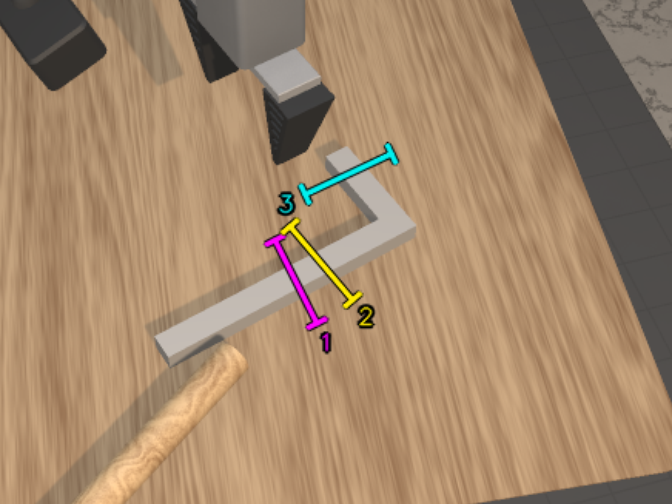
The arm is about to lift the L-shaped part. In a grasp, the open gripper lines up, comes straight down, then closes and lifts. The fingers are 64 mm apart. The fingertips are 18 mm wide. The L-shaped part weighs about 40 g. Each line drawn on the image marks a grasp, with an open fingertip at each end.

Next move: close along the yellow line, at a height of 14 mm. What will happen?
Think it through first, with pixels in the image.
Open fingertips: (290, 226) and (352, 300)
Way in: clear.
Between the pads: nothing. They close 2 mm short of it.
Answer: The fingers miss it, and close on air.
